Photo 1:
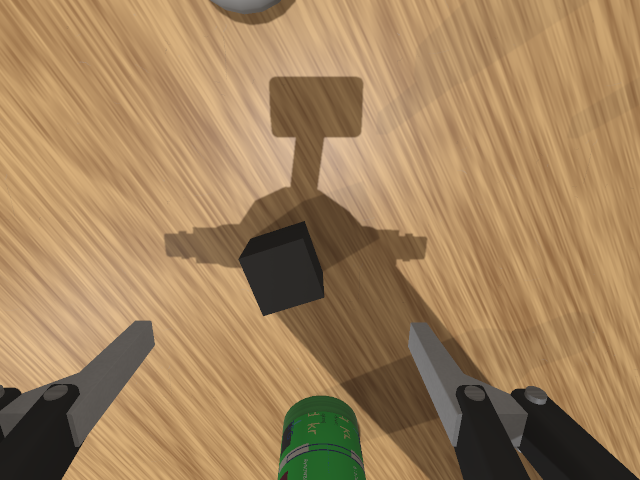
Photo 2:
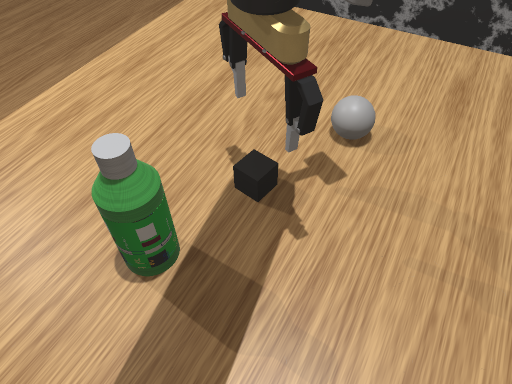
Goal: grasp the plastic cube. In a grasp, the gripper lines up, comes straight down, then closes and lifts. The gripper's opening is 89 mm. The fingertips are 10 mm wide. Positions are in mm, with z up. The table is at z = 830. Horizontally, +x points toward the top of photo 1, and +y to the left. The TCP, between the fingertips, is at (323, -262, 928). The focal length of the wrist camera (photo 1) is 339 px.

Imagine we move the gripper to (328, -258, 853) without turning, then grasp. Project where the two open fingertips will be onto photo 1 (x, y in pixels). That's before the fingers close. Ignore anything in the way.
(205, 248) and (366, 250)

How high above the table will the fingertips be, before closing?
23 mm

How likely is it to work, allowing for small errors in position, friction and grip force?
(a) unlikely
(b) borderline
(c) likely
c

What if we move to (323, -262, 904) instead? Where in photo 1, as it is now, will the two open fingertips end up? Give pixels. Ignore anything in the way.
(179, 299) and (394, 301)

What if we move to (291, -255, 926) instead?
(150, 402) and (383, 403)

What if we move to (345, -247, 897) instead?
(141, 244) and (358, 246)

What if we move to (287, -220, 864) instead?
(137, 324) and (298, 325)

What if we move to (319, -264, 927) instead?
(162, 339) and (413, 341)

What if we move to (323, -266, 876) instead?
(208, 273) and (388, 275)
